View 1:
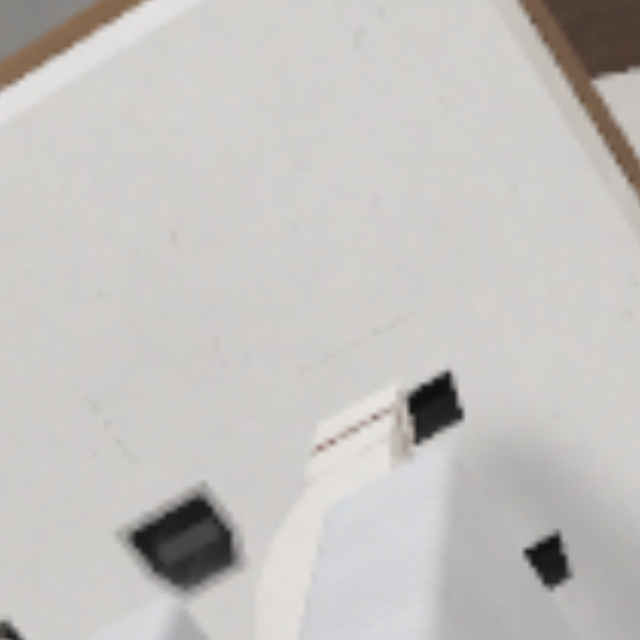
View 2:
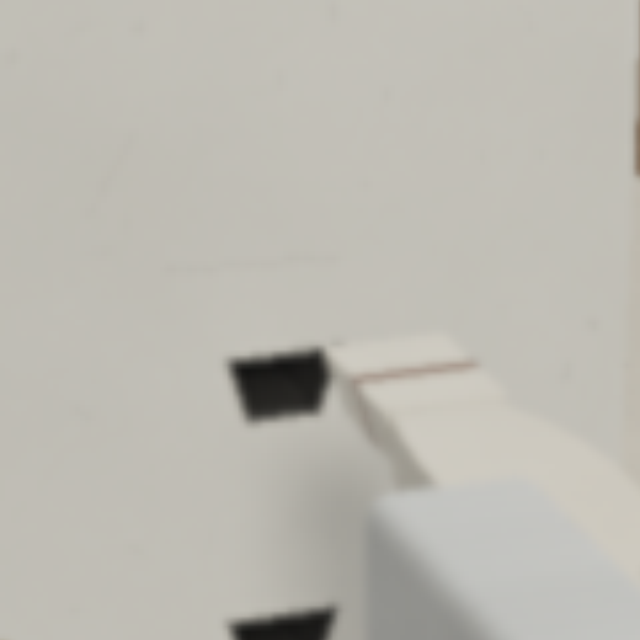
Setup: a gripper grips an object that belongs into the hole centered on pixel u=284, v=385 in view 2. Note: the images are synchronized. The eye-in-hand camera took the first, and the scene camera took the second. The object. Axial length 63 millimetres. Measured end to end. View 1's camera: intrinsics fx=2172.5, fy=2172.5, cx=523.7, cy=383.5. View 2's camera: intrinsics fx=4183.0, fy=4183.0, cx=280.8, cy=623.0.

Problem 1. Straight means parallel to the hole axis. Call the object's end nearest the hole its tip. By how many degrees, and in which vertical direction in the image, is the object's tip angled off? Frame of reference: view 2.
2° down
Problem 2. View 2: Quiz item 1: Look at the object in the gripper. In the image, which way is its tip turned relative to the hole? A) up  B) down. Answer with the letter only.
B
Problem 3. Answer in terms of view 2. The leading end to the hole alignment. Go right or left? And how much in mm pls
Left, 0.3 mm
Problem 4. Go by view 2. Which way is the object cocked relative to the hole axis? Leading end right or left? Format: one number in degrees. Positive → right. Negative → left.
+1
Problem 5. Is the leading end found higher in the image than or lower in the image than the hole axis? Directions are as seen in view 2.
Higher
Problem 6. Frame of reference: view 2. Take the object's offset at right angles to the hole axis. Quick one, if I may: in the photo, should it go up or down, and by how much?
Down, 7.9 mm
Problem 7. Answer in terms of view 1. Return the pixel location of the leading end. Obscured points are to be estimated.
(374,422)
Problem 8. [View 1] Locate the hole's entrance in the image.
(425,411)
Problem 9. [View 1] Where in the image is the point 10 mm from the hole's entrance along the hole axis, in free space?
(423,458)
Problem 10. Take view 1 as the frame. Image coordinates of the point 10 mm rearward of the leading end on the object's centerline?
(364,472)
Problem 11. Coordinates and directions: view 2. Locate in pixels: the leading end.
(382,373)
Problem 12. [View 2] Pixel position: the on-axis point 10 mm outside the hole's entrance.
(334,442)
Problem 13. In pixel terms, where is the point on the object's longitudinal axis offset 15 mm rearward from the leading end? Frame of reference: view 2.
(465,458)
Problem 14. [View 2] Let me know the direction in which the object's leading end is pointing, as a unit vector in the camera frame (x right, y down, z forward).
[-0.31, -0.39, 0.86]
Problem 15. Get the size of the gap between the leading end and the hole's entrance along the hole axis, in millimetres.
17.7 mm
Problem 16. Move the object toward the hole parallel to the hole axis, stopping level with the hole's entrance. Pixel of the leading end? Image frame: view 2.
(288,275)
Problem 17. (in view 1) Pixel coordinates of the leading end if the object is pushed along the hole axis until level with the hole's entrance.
(381,342)
